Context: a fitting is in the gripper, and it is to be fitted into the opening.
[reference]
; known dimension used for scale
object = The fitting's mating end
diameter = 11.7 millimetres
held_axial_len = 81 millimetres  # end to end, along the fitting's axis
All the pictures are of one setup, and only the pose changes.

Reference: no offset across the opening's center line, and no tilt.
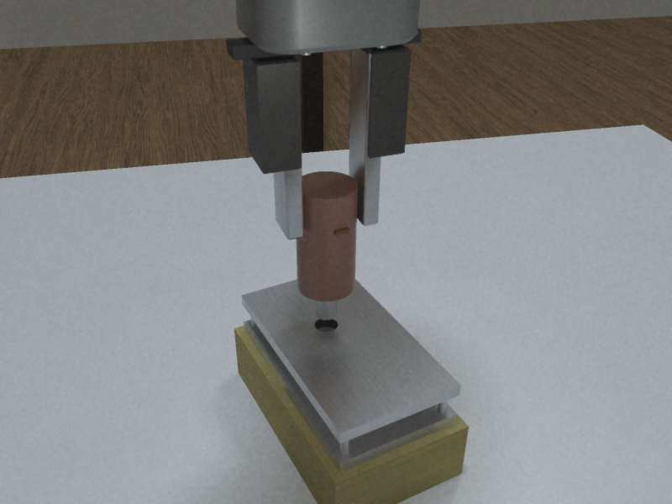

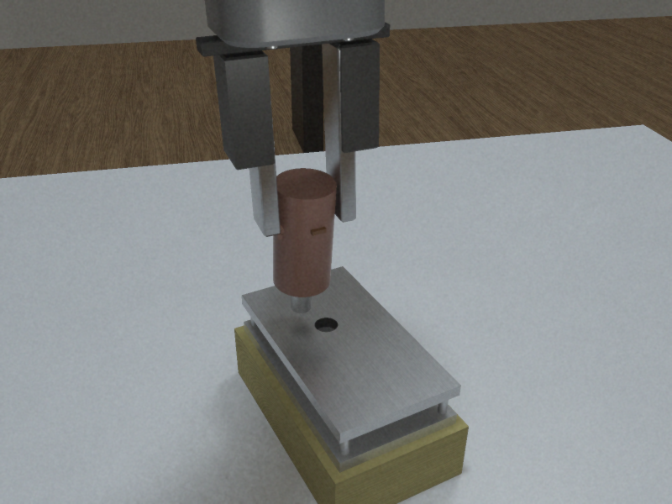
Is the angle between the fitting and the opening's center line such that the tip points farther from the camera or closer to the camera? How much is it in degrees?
4° farther
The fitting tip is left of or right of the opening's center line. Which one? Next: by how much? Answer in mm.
14 mm left
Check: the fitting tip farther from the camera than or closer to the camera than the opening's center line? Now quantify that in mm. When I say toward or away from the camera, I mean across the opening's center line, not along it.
6 mm farther
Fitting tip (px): (300,307)
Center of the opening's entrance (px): (326,324)
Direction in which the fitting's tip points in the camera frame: [-0.06, 0.81, 0.58]
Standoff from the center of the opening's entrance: 8 mm

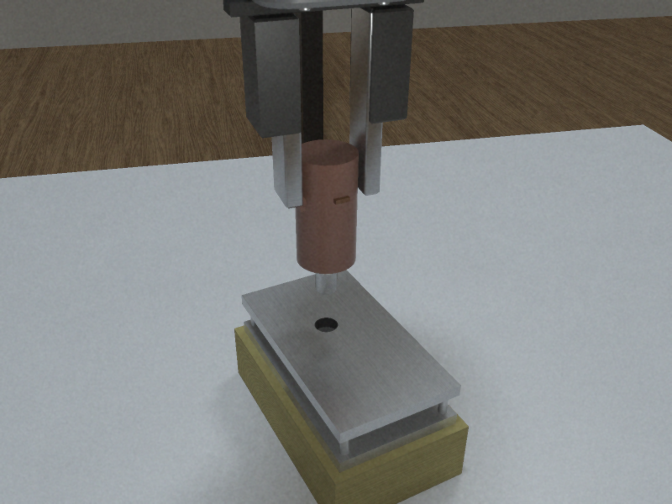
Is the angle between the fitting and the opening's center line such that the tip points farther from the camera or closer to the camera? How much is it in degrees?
0°
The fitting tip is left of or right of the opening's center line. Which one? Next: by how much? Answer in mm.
0 mm
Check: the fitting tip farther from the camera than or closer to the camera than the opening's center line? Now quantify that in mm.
0 mm
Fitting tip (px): (326,288)
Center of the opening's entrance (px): (326,324)
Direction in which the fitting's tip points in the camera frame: [-0.01, 0.85, 0.53]
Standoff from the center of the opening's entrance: 25 mm

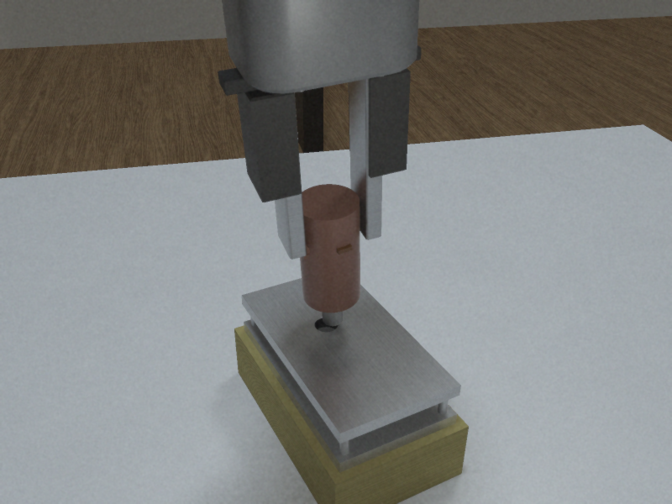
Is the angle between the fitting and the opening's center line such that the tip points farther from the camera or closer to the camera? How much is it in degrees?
7° farther
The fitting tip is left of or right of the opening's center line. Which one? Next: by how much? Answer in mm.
4 mm right
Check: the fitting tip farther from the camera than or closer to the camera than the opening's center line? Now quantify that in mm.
1 mm farther
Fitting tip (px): (332,319)
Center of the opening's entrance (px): (326,324)
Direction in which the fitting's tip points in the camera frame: [0.03, 0.78, 0.62]
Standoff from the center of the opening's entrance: 3 mm

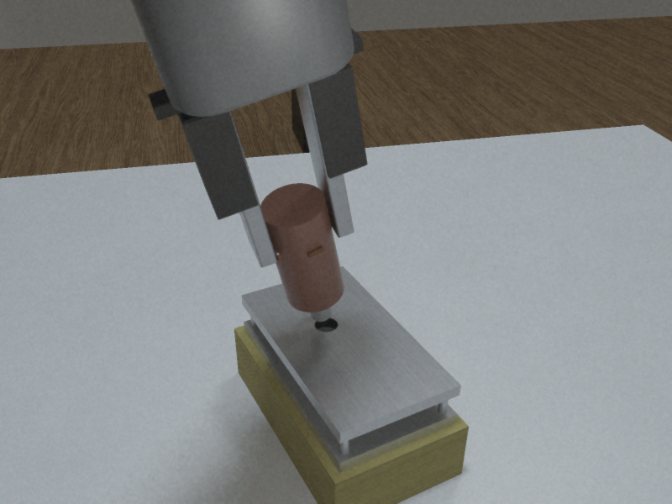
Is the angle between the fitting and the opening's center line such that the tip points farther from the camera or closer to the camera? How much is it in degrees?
13° farther
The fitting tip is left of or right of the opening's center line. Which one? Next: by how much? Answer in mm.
3 mm left
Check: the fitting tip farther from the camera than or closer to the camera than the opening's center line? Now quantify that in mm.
3 mm closer
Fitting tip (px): (321,313)
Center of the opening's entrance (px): (326,324)
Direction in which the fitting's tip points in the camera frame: [0.16, 0.71, 0.69]
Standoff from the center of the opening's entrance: 10 mm

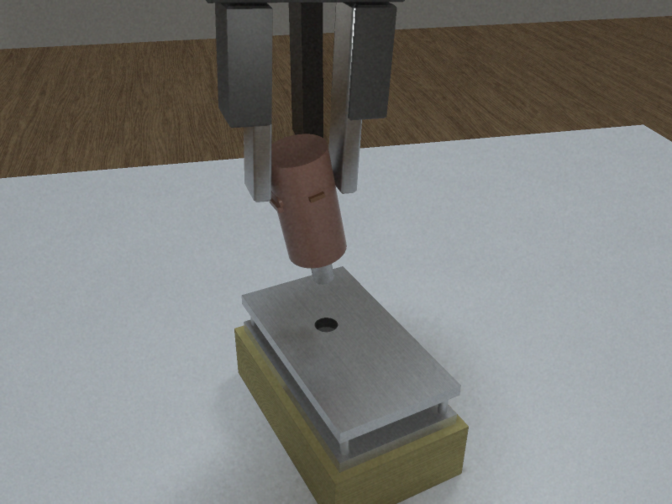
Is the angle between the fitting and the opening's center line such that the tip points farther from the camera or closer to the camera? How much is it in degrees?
6° farther
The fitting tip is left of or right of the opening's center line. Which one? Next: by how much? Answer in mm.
1 mm left
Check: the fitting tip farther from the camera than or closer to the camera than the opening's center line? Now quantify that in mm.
4 mm farther
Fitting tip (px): (323,277)
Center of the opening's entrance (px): (326,324)
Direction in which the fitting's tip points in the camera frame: [0.16, 0.78, 0.60]
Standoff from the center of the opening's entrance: 29 mm

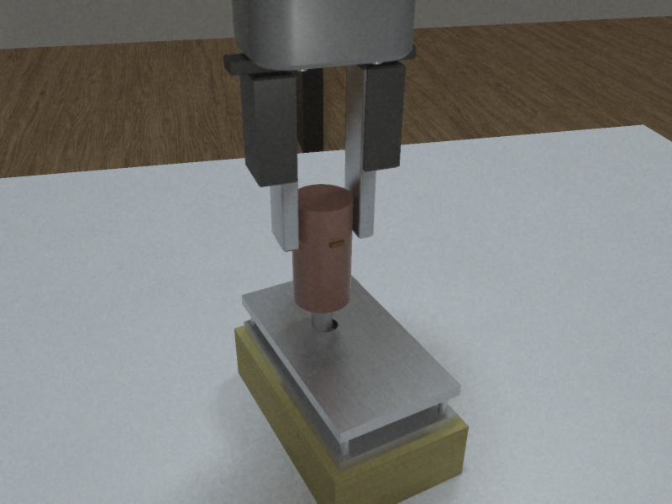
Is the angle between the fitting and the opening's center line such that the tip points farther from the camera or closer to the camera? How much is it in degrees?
1° closer
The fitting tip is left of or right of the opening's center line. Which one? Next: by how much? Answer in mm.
2 mm left
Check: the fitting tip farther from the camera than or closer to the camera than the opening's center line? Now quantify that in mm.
1 mm closer
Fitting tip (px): (322,325)
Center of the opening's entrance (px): (326,324)
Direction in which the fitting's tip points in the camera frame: [-0.01, 0.86, 0.51]
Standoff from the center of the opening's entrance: 0 mm
